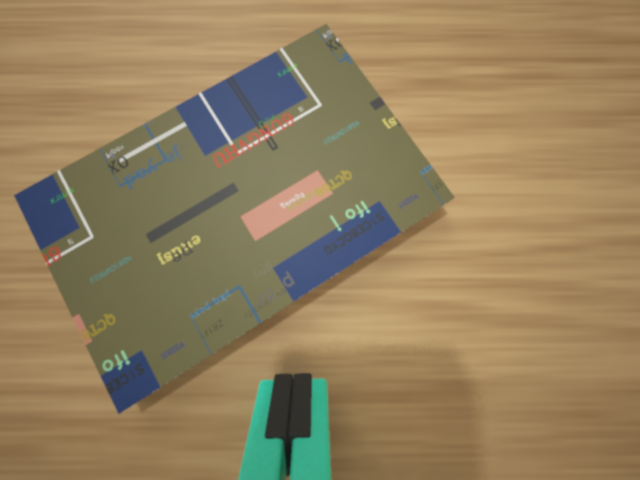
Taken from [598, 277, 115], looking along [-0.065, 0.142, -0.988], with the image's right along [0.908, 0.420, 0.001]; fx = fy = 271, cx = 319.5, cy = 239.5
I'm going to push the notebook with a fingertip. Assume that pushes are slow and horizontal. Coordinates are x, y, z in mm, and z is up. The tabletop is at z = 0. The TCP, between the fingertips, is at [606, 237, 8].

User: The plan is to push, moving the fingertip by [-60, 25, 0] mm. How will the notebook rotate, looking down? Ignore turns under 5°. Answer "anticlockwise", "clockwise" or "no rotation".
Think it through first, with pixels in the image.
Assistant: The push goes from [294, 392] to [186, 261].
In the image, it goes mostly up.
The center of mass is at [239, 201].
The push's line passes left of the center of mass.
Pushing up, left of the center of mass, turns it clockwise.
Answer: clockwise

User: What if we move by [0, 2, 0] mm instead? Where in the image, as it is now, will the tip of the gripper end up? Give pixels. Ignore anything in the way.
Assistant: [296, 388]

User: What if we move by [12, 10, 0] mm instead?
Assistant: [334, 380]

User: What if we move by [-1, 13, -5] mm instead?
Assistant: [306, 354]
